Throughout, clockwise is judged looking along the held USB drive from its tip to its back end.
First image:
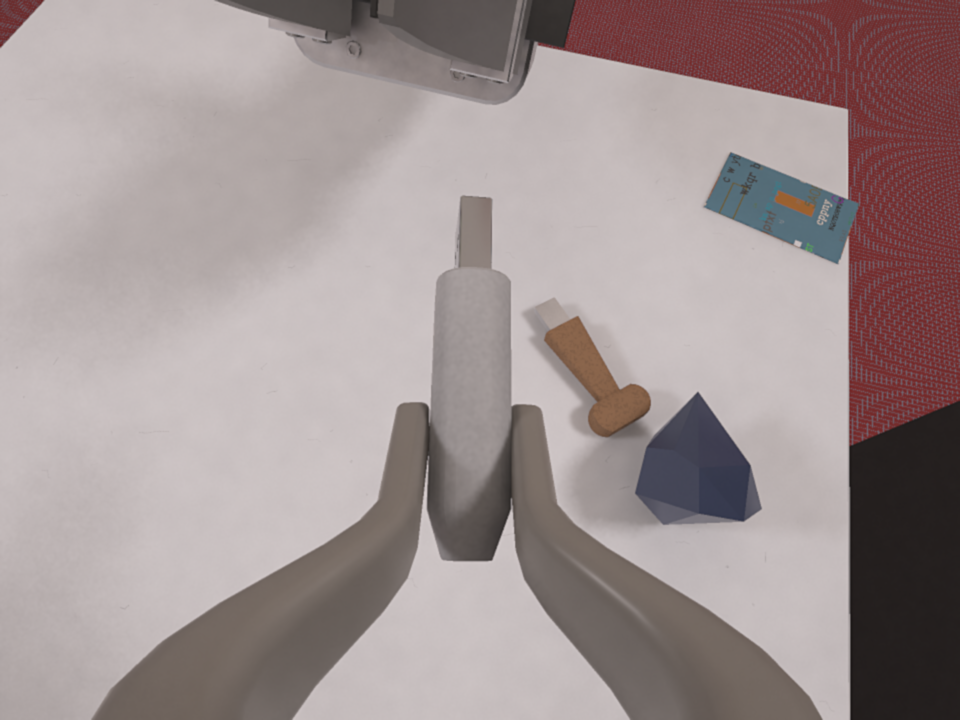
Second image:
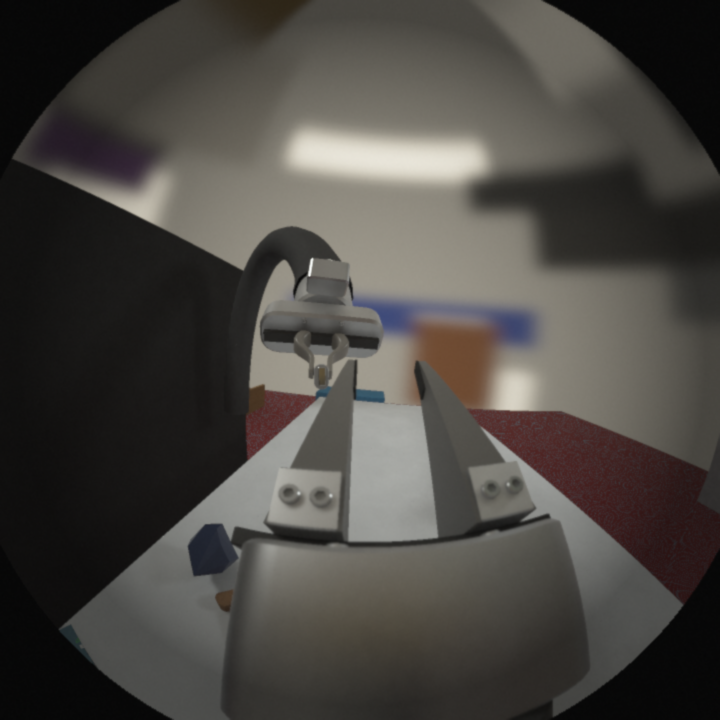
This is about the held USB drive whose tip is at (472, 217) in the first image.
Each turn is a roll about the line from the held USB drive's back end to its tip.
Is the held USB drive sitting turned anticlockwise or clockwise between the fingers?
anticlockwise
